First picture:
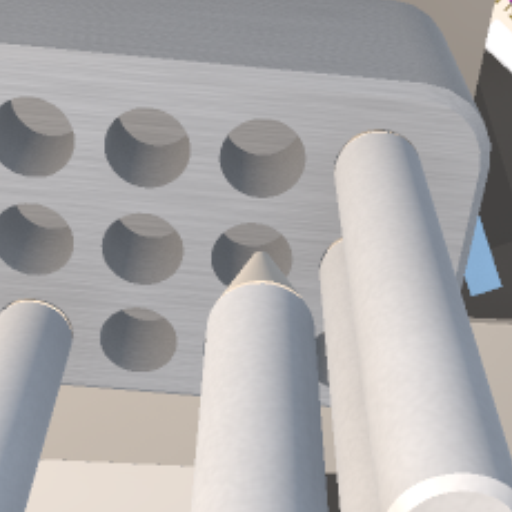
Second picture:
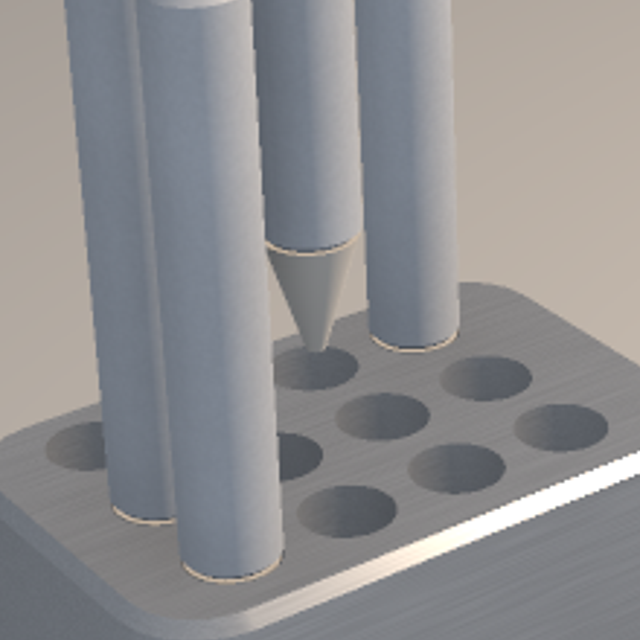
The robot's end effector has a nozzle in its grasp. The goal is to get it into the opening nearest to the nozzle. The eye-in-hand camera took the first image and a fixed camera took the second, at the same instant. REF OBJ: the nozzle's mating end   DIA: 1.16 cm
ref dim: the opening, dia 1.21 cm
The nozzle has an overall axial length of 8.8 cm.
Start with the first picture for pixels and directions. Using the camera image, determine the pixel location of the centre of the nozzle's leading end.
[261, 259]

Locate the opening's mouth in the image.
[262, 159]

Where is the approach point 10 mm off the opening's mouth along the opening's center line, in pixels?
[262, 189]

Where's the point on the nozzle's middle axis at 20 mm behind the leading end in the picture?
[260, 348]

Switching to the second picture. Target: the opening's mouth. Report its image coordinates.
[347, 511]

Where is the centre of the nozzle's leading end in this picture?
[316, 348]

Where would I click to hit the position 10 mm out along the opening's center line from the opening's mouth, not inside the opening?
[343, 439]

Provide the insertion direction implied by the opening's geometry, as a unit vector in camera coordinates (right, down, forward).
[-0.01, 0.88, 0.47]

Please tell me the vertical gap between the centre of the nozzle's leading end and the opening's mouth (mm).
20.6

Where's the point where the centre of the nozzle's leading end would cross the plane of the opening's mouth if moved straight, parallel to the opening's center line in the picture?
[323, 496]

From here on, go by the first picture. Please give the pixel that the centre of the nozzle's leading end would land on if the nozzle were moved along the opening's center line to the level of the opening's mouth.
[261, 189]

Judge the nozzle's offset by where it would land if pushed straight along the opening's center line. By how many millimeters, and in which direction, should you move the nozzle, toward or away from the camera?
4.6 mm toward the camera

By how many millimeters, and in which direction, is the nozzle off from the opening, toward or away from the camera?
4.6 mm away from the camera

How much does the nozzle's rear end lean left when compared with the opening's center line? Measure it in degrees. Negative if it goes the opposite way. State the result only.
0

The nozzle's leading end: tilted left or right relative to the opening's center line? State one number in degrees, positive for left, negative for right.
0
